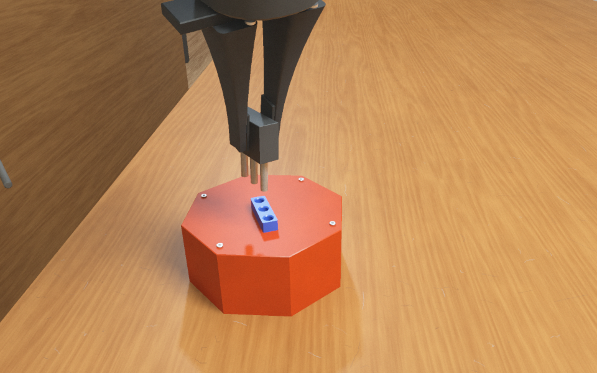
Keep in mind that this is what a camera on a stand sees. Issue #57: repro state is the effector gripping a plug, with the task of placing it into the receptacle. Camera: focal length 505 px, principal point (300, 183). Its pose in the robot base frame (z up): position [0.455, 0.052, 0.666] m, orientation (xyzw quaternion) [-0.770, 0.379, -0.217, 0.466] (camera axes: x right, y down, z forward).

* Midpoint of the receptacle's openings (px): (263, 208)
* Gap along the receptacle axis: 21.8 mm
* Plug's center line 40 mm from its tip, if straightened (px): (250, 124)
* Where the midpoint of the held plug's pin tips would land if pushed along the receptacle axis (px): (256, 211)
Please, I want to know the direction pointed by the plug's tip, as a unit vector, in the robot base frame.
[-0.04, 0.02, -1.00]
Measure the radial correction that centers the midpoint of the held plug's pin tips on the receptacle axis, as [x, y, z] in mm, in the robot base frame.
[5.8, -1.2, 0.0]
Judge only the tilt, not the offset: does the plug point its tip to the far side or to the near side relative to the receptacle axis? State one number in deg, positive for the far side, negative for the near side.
-1
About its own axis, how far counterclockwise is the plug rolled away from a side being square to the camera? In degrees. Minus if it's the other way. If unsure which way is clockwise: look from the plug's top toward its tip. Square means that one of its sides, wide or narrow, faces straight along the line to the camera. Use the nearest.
+30
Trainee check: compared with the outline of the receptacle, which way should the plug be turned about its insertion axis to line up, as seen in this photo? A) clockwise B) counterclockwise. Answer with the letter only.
A
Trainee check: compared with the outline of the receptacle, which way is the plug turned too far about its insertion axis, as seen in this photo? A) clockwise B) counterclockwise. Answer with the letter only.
B
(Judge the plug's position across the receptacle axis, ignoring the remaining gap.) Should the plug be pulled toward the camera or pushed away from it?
pushed
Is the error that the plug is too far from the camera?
No
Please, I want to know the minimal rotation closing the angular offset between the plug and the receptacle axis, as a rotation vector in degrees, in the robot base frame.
[-1, -2, 0]
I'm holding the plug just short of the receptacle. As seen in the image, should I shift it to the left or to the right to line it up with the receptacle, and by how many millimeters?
To the right, 4.9 mm
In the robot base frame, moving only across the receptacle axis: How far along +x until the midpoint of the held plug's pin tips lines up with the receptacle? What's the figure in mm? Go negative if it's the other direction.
+5.8
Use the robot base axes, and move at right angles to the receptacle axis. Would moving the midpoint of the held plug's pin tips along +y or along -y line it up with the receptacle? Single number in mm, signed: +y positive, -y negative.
-1.2
